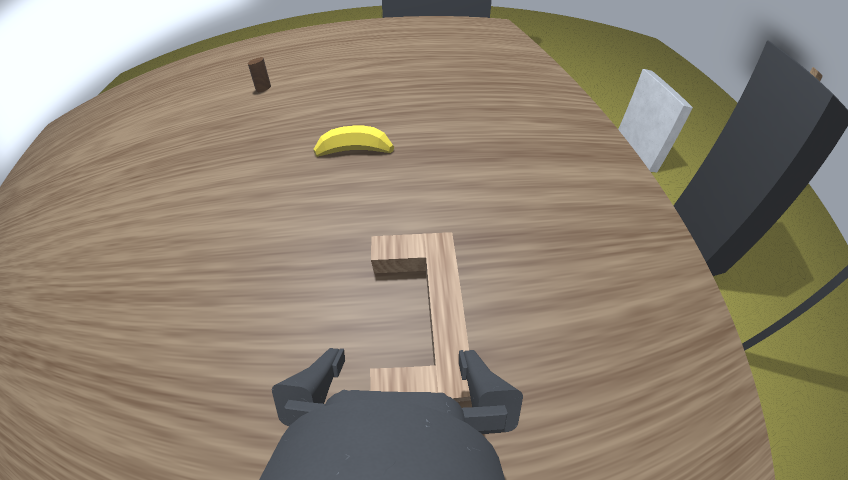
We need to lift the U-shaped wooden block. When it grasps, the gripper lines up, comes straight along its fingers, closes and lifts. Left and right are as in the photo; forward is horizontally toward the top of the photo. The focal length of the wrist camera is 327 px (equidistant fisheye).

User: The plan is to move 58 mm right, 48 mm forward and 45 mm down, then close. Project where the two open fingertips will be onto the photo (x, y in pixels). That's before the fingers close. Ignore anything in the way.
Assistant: [445, 309] and [526, 307]

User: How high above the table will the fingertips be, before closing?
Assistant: 7 mm

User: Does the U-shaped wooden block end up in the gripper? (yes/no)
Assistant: no
